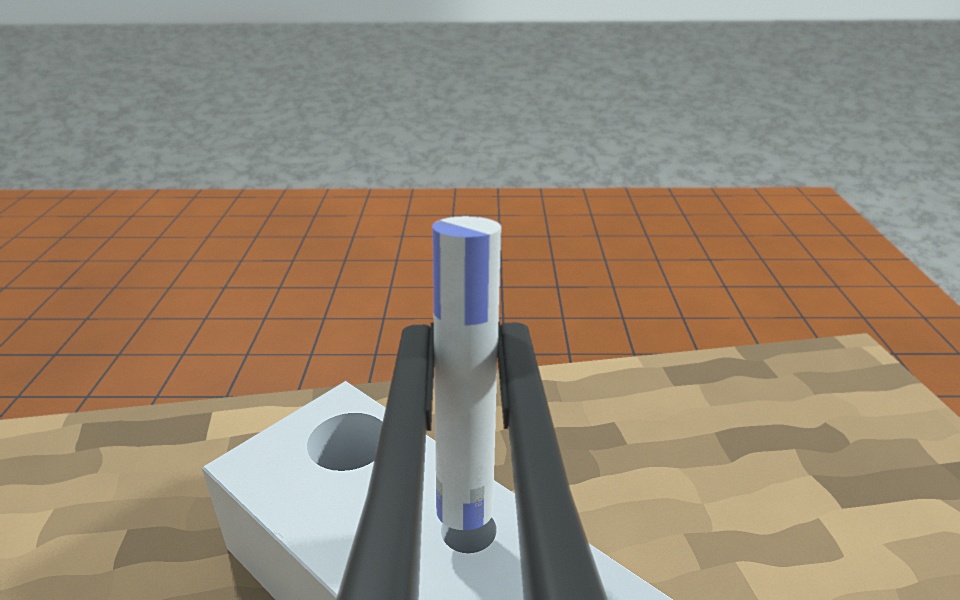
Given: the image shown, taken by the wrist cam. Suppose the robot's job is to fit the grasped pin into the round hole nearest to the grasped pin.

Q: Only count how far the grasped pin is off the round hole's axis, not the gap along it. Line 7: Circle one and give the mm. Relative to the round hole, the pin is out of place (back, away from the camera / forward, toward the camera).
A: Forward, toward the camera, 3.3 mm

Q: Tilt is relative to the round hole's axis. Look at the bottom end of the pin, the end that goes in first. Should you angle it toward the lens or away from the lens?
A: away

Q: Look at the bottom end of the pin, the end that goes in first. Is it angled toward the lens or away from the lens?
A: toward

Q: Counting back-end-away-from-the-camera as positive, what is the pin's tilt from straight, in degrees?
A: 9 degrees

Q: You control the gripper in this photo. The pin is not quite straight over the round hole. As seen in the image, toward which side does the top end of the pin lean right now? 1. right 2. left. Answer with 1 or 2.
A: 1

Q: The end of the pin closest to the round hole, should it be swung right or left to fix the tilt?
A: It should be swung right.

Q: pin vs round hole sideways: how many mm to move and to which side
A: 0.9 mm, right
